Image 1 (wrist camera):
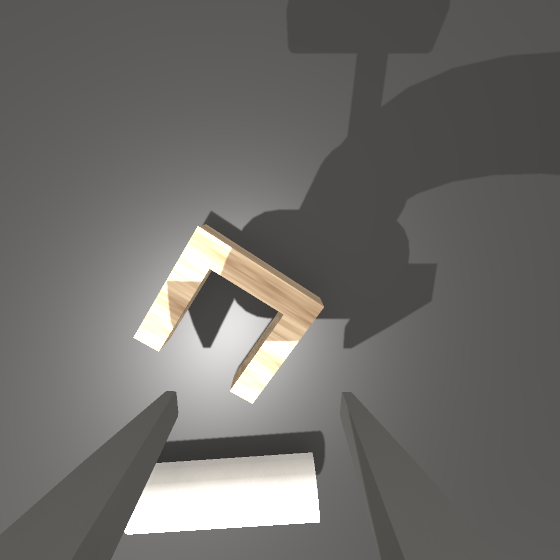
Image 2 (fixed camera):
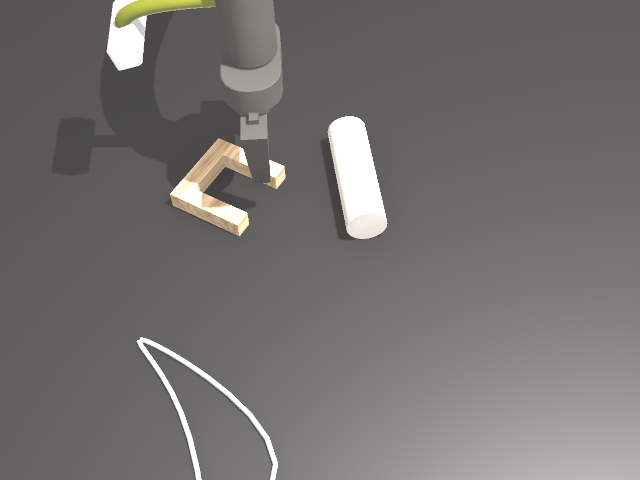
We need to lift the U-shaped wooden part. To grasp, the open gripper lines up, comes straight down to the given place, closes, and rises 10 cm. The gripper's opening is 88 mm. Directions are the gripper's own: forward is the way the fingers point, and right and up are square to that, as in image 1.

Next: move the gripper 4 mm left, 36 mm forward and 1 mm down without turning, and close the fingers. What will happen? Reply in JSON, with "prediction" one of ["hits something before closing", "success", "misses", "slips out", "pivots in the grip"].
{"prediction": "success"}

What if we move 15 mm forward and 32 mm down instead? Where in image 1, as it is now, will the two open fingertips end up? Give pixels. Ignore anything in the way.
[190, 430] and [332, 431]
